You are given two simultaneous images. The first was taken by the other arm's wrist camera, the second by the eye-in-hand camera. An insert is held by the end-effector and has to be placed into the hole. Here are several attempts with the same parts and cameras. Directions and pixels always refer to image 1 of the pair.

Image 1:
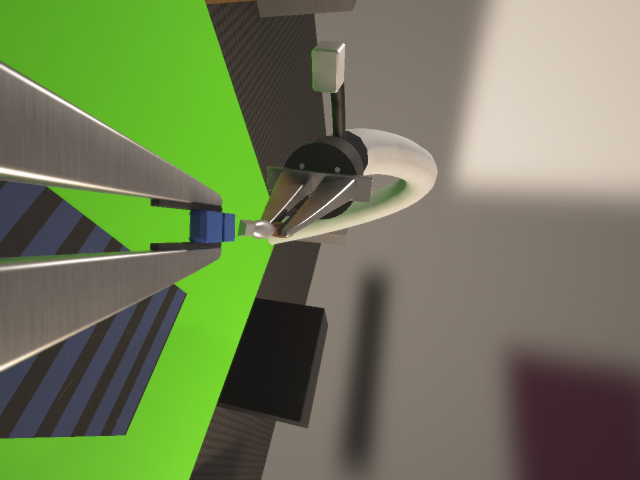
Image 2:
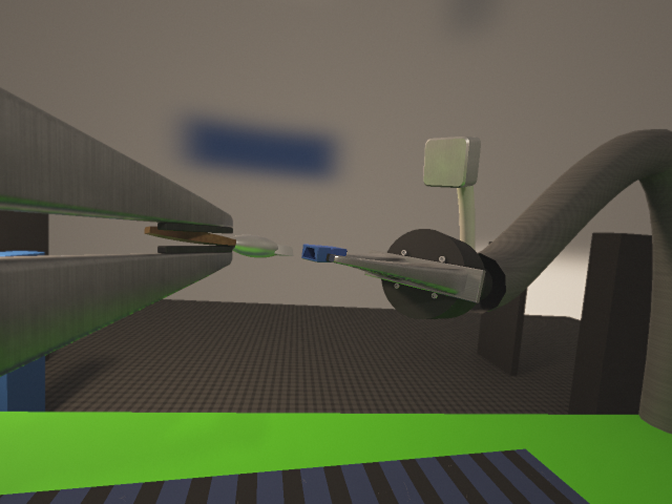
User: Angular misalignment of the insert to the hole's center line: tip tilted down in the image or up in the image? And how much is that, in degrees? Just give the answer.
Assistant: 0°

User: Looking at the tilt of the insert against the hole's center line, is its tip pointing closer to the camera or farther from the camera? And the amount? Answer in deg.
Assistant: 4° farther

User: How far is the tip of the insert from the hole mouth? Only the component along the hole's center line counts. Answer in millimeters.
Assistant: 14 mm

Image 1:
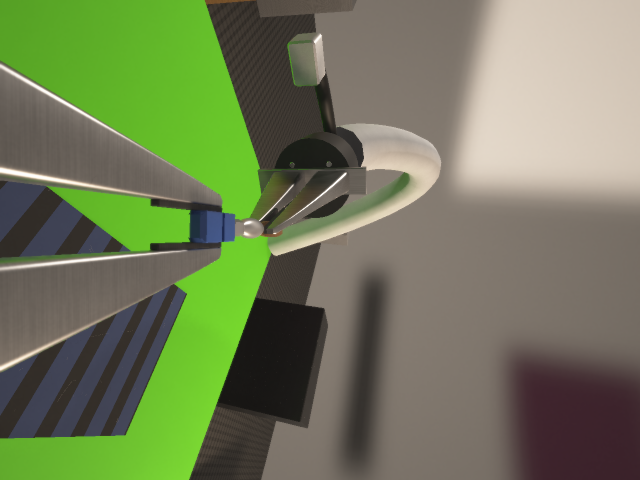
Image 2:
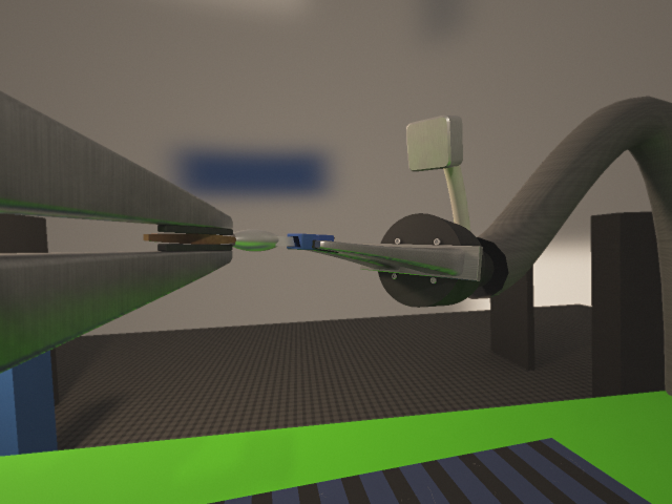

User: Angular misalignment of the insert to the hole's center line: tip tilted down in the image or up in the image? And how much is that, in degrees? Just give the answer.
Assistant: 0°

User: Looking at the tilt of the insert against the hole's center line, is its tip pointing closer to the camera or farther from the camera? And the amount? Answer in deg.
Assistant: 0°

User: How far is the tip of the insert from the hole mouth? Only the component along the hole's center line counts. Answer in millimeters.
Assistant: 3 mm

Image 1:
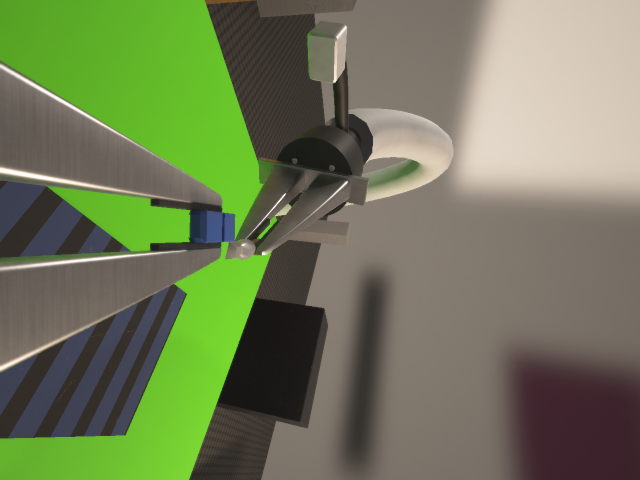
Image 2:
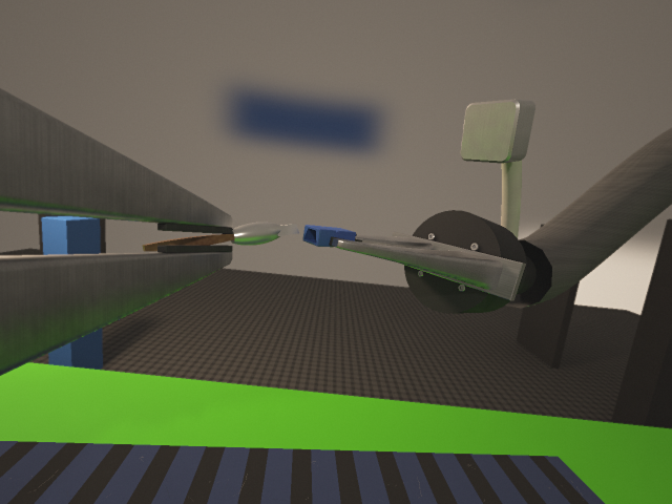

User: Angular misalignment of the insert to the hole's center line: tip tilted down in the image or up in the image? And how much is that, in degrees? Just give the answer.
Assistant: 1° down

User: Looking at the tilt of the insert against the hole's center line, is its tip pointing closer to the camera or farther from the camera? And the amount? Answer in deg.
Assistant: 11° closer

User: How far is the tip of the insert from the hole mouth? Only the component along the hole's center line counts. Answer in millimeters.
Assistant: 2 mm

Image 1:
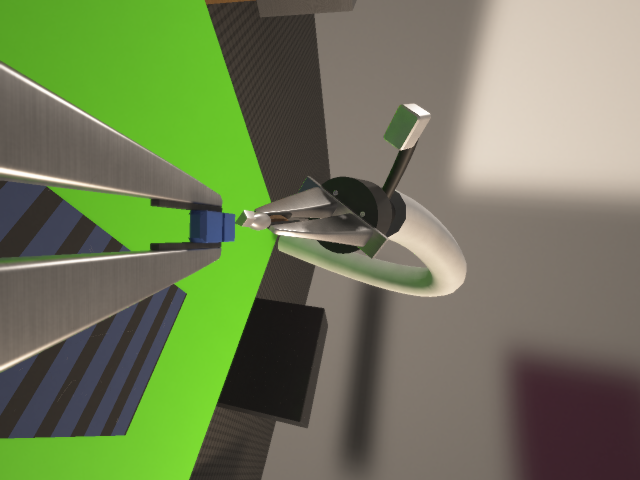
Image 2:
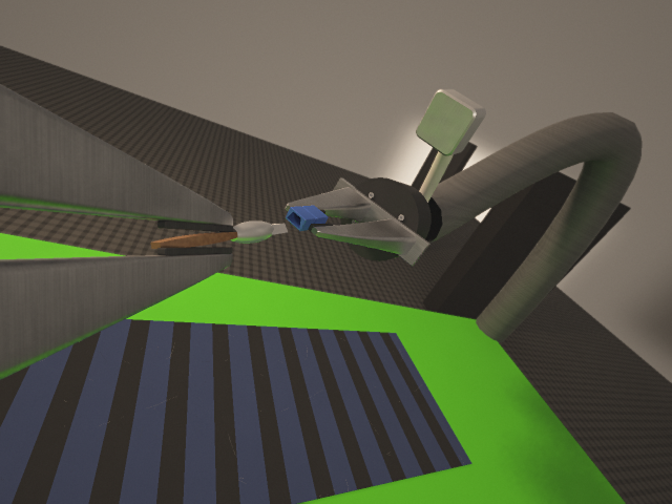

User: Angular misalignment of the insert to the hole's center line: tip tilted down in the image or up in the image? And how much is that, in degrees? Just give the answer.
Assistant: 0°

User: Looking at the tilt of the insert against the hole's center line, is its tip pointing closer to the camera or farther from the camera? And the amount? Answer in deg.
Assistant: 0°

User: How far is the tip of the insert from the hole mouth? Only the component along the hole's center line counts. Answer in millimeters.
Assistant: 15 mm

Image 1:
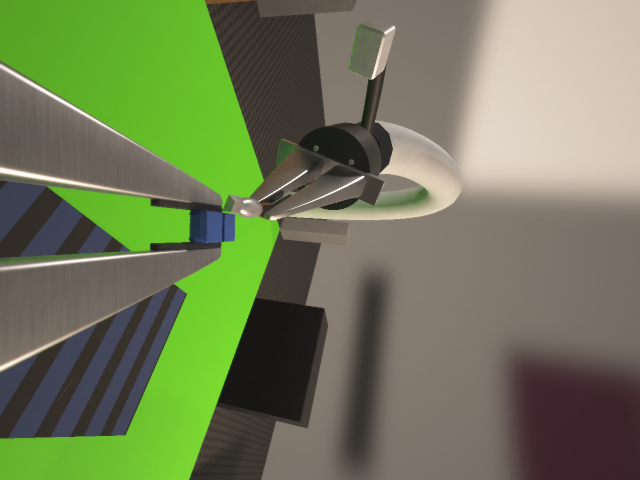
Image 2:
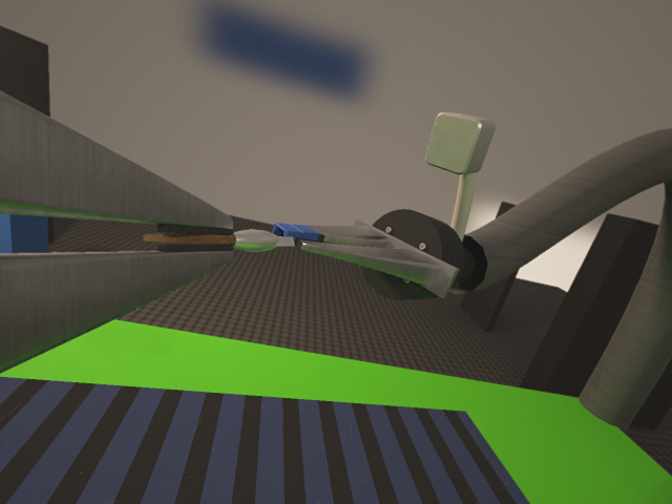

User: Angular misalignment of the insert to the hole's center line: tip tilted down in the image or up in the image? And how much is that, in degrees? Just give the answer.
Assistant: 0°

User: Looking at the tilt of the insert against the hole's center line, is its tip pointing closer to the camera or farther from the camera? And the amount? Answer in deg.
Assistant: 0°

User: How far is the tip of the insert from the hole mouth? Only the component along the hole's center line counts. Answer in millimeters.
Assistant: 1 mm

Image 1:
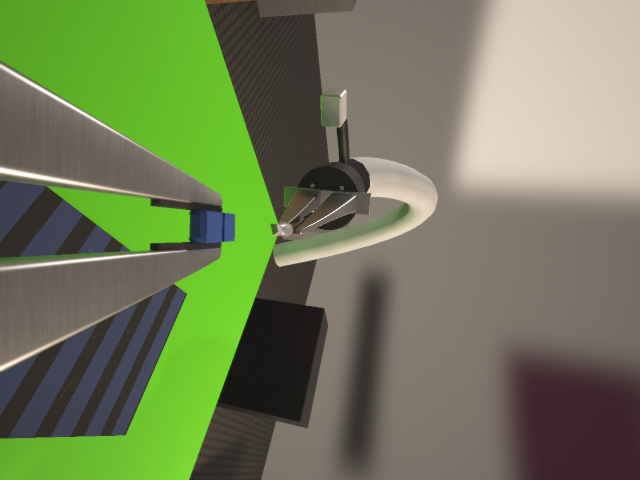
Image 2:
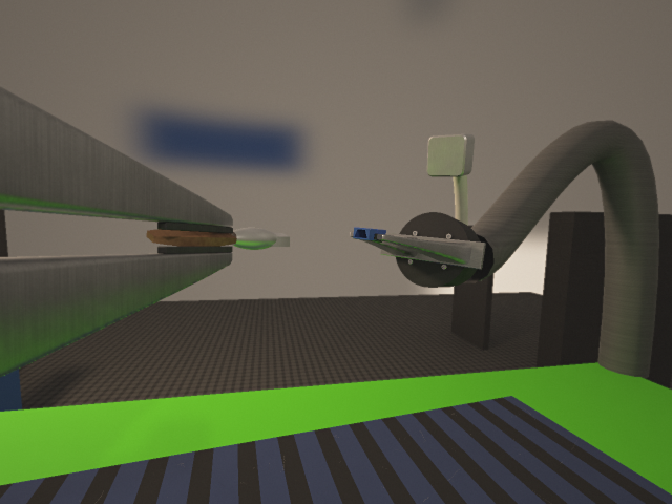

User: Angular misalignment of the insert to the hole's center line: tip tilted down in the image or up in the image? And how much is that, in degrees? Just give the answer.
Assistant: 1° down

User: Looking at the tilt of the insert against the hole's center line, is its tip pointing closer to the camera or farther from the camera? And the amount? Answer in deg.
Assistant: 0°

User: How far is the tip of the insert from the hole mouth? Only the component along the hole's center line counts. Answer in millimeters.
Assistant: 68 mm
